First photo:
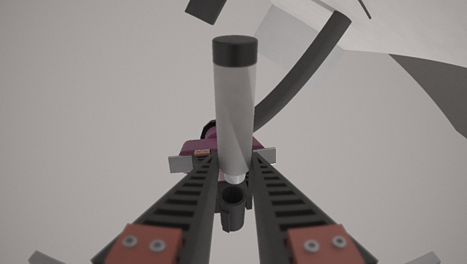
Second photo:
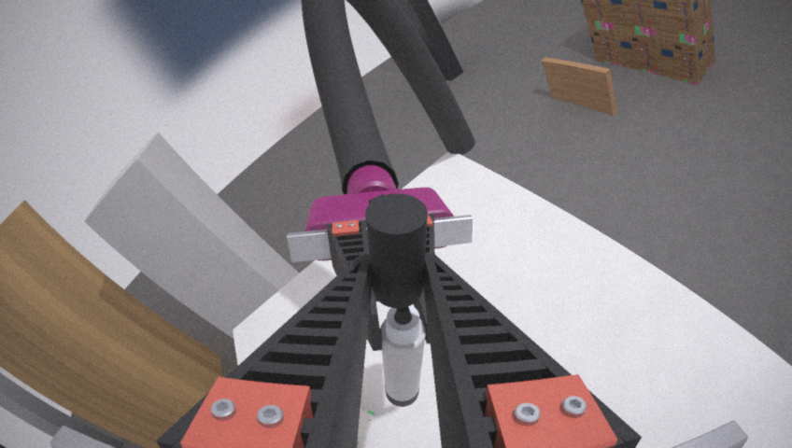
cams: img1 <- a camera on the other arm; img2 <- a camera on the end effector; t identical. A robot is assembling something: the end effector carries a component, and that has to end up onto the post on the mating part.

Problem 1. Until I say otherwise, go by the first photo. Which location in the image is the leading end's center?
(232,194)
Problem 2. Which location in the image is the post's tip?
(234,183)
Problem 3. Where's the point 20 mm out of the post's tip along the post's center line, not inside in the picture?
(234,199)
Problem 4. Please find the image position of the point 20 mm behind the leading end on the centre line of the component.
(232,209)
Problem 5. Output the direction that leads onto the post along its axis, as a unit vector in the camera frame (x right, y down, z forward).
[0.00, -0.81, -0.59]
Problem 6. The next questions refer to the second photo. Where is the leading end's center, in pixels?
(397,288)
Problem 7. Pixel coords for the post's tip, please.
(403,307)
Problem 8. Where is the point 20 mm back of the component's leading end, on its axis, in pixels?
(397,254)
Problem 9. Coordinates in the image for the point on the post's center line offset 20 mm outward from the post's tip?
(403,276)
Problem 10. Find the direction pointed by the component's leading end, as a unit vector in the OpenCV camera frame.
[0.01, 0.74, 0.68]
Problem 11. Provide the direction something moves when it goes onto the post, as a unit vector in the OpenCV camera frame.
[0.01, 0.74, 0.68]
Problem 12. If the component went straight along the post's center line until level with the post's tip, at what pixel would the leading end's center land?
(398,300)
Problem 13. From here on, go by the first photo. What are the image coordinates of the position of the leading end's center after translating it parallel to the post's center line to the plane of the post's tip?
(232,187)
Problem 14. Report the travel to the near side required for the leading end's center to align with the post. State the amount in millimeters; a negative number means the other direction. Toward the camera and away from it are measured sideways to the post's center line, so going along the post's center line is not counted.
-3.6
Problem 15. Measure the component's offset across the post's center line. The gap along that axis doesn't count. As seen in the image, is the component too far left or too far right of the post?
Too far left
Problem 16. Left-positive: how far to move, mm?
-1.6 mm
